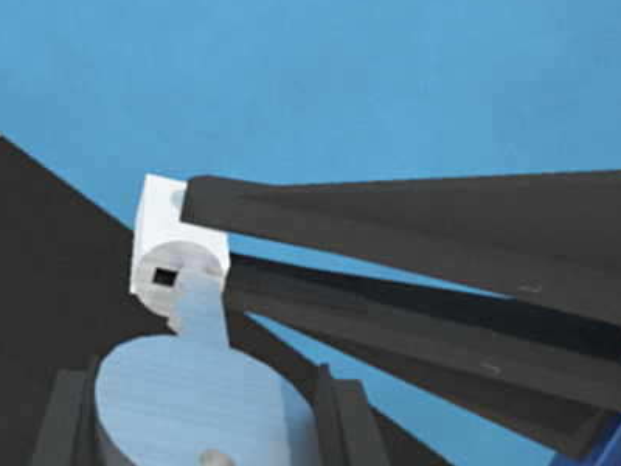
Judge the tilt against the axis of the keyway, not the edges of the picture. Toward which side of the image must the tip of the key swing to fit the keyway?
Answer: Right

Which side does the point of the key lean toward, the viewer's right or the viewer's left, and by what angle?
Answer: The viewer's left, 2.5°

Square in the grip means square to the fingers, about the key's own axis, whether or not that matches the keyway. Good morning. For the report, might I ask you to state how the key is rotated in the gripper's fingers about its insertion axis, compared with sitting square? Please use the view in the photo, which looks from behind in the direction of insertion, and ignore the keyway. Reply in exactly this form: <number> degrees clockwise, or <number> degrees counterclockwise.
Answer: 16.2 degrees clockwise

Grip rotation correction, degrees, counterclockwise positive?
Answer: +16.2°

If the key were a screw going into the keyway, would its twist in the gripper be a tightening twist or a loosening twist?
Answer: It would be a tightening twist of 16.2 degrees.

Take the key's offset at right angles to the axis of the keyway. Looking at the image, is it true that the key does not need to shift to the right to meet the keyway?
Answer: Yes

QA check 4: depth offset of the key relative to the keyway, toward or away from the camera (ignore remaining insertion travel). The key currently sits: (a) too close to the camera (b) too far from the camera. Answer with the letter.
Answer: a

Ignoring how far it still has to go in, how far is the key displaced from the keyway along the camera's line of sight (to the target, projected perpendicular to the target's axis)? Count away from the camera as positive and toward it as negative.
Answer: -1.3 mm
